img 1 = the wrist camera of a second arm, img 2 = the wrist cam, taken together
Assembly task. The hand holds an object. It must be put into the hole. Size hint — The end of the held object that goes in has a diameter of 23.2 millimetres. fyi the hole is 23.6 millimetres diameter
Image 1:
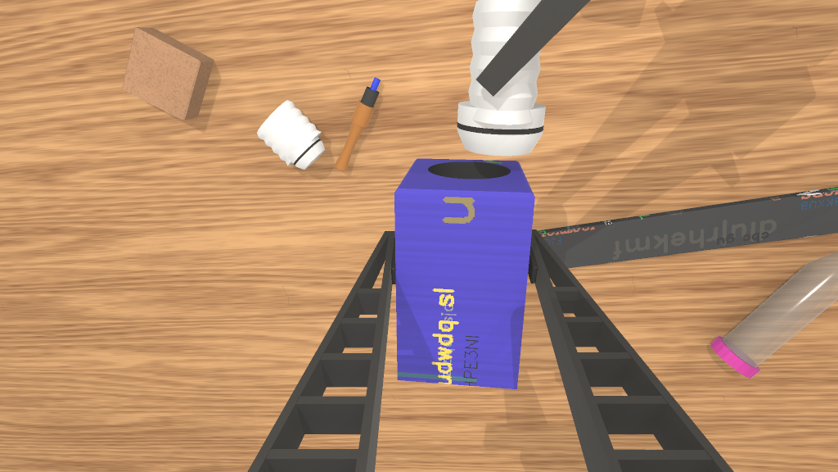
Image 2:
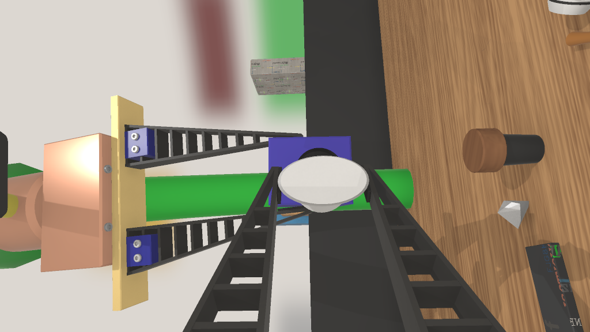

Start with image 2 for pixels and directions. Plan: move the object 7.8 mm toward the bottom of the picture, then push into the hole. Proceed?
Not yet. That move goes the wrong way. Move the object 7.8 mm toward the top of the picture. Then push it straight in.
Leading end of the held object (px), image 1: (497, 148)
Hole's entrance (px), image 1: (468, 169)
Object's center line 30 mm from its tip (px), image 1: (507, 31)
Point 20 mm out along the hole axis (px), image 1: (471, 96)
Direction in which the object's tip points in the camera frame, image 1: [-0.02, 0.93, 0.37]
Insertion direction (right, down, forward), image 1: [0.00, 0.94, 0.35]
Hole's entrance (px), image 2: (319, 171)
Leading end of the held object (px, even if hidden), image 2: (320, 186)
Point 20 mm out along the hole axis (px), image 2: (321, 165)
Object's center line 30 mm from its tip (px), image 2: (322, 181)
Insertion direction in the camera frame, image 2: [0.02, 0.14, 0.99]
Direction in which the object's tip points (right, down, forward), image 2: [0.05, 0.13, 0.99]
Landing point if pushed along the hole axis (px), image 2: (319, 187)
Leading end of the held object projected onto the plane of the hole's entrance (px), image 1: (496, 170)
